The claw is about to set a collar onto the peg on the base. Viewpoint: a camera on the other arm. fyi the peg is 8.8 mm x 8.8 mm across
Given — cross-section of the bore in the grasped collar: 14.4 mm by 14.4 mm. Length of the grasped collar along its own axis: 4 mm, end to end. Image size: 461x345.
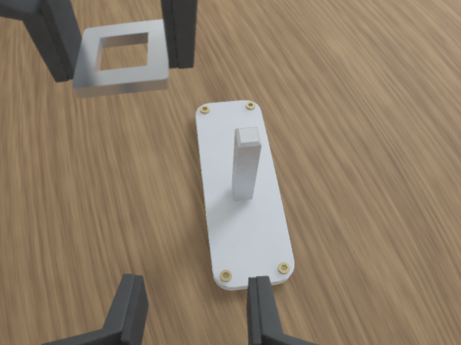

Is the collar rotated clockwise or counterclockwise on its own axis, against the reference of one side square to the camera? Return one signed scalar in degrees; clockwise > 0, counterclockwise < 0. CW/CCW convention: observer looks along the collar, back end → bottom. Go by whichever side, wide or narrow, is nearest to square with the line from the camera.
13
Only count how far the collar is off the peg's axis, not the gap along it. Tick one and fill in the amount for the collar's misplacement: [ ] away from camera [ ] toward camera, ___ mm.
Toward camera, 2.0 mm
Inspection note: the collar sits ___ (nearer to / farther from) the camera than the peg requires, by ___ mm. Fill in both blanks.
Nearer to, 2.0 mm
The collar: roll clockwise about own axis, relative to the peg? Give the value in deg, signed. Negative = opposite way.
1
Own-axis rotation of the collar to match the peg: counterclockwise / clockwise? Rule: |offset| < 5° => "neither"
neither
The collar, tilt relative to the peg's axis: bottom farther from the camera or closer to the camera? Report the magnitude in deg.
0°
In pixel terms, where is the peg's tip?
(248, 135)
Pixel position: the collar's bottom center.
(124, 61)
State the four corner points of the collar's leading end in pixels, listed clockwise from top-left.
(87, 39), (168, 29), (170, 90), (75, 99)
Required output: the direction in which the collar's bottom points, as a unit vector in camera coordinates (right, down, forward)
[0.01, 0.56, 0.83]
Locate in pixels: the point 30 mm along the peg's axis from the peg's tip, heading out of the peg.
(254, 78)
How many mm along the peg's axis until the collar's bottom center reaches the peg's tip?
43.1 mm
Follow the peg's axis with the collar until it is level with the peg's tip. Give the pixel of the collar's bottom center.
(147, 147)
